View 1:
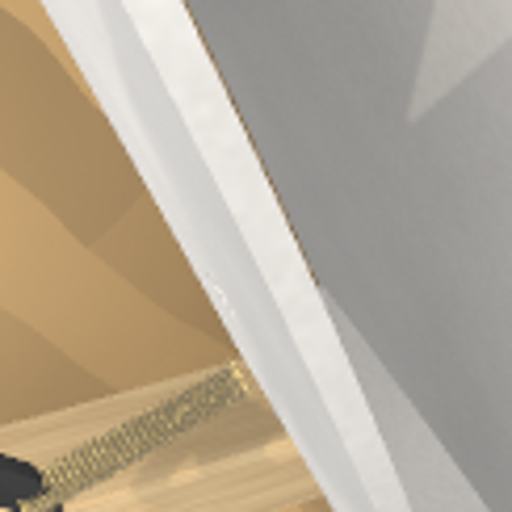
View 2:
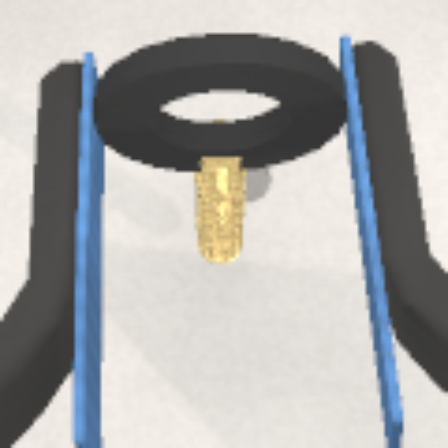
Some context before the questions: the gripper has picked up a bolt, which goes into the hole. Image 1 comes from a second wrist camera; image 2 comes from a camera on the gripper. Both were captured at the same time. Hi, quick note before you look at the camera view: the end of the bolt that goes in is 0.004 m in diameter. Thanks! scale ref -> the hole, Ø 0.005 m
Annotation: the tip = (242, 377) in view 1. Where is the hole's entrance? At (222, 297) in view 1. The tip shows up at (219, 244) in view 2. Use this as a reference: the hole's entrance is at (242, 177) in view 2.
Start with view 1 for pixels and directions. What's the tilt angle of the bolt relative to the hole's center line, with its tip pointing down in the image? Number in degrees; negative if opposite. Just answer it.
0

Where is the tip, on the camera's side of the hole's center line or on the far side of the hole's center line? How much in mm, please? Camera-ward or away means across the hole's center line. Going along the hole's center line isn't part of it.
3.6 mm to the camera's side

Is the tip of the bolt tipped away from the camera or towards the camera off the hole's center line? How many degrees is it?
1 deg away

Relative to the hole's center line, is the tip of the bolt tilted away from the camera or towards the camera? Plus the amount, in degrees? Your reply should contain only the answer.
1 deg away

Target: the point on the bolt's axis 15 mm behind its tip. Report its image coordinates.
(92, 463)

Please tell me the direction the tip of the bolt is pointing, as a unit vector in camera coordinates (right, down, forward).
[0.86, -0.50, -0.04]

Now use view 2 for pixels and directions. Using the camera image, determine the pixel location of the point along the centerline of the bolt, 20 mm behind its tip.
(220, 153)

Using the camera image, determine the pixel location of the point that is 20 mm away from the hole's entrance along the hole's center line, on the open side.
(244, 75)

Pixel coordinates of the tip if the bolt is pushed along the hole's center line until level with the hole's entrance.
(220, 252)

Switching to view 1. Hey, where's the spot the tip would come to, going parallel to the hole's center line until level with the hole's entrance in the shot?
(263, 365)
